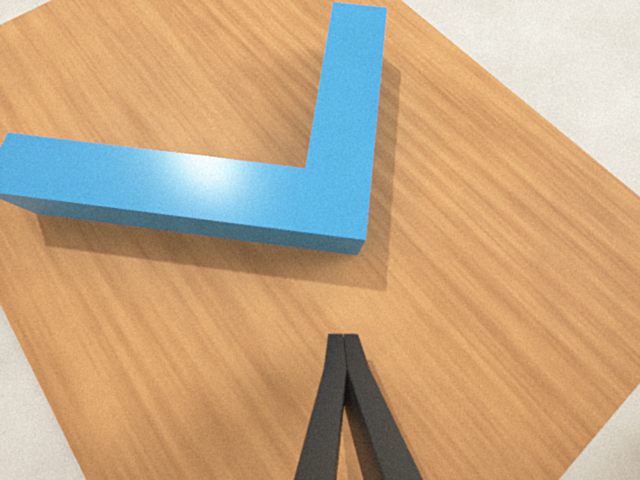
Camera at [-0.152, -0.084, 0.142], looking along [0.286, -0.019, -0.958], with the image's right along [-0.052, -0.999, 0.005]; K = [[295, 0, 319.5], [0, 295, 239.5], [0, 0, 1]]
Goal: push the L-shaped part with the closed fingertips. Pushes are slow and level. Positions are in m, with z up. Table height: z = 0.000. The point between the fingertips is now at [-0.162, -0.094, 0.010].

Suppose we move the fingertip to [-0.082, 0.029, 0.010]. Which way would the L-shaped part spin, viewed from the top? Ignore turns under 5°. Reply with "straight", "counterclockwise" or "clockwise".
clockwise

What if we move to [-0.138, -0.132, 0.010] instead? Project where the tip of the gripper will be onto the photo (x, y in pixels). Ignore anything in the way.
[422, 290]

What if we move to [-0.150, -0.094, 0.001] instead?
[338, 322]
